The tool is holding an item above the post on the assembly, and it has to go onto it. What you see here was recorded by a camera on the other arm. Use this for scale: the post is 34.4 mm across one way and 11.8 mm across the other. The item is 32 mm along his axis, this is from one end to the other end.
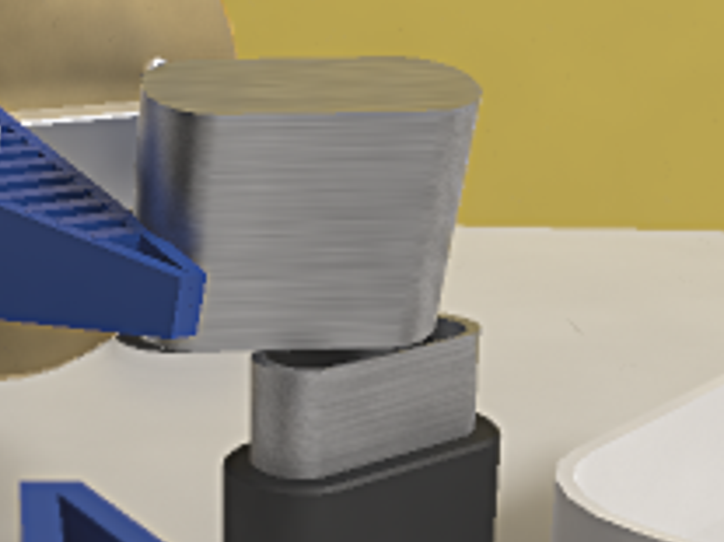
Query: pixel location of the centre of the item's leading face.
(278, 316)
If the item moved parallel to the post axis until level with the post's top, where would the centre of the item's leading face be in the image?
(278, 342)
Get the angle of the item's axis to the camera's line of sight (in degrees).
60
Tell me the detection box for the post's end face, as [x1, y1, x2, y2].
[250, 312, 480, 373]
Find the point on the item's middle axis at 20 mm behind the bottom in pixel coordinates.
(297, 176)
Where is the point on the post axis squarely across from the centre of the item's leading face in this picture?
(368, 314)
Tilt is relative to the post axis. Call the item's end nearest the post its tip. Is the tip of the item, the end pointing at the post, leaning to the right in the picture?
No
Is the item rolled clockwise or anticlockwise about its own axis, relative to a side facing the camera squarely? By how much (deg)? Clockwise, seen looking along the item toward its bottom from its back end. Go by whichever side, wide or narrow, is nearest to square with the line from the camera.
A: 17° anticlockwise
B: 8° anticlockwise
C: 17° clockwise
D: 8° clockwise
A
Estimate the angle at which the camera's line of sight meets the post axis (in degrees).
72
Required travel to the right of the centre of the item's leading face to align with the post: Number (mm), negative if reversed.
11
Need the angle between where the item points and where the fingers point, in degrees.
94
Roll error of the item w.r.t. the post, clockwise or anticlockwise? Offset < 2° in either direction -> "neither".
Clockwise
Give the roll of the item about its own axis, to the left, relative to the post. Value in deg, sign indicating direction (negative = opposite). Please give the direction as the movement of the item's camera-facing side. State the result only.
25
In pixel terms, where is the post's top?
(367, 341)
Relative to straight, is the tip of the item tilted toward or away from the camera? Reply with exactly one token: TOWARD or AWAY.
AWAY
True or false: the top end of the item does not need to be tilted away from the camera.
False
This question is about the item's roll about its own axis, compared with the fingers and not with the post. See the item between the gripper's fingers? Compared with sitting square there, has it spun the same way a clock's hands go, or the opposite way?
It has spun the same way as a clock's hands, by 29°.
